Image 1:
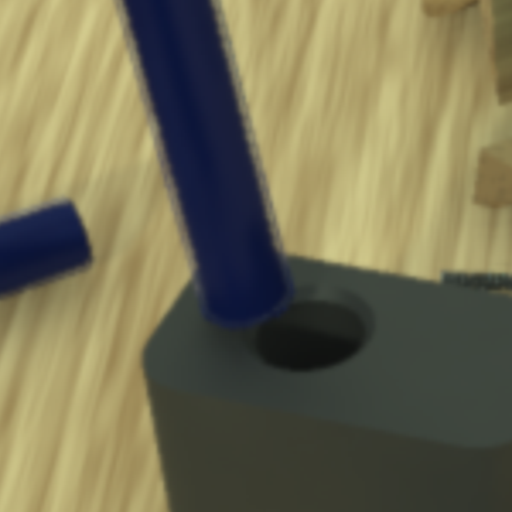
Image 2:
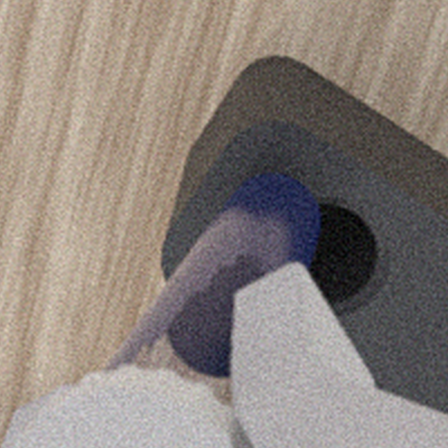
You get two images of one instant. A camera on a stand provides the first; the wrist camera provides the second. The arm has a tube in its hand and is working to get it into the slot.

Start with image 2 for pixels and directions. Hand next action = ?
Swing the tube's tail end 5° right and 8° farther from the camera, pivoting on its tip. Shift the tube 0.85 cm right and 0.80 cm farther from the camera. Then guide it straight in.
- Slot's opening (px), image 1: (309, 327)
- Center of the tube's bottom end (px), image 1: (249, 304)
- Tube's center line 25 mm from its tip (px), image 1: (216, 183)
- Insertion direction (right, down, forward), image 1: [-0.02, 0.79, 0.61]
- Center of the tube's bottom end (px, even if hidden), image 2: (273, 219)
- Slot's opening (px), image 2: (324, 259)
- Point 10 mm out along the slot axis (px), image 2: (326, 280)
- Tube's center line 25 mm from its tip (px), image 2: (257, 251)
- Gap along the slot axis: 0.13 cm
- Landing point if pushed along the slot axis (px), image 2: (273, 216)
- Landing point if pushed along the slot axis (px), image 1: (250, 309)
